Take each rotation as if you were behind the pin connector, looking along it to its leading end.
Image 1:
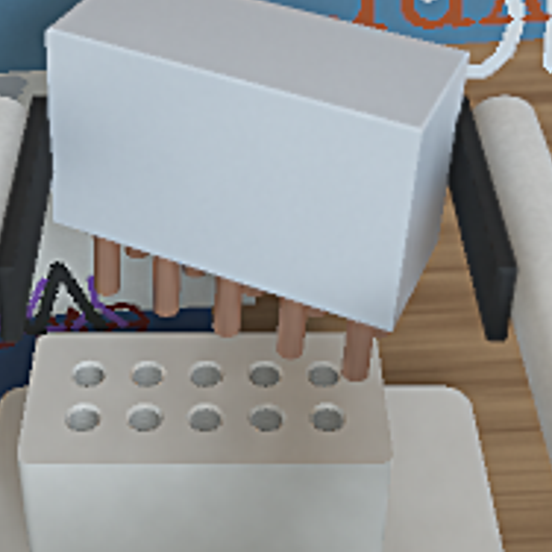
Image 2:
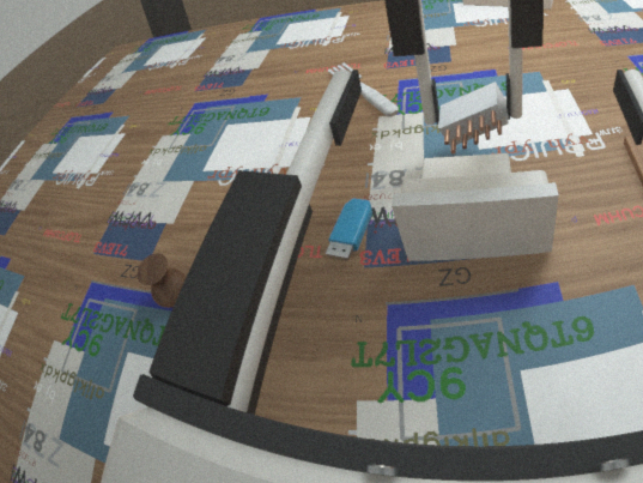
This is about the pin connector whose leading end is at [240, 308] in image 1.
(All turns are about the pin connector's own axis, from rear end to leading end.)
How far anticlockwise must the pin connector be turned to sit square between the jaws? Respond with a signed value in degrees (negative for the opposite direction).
24
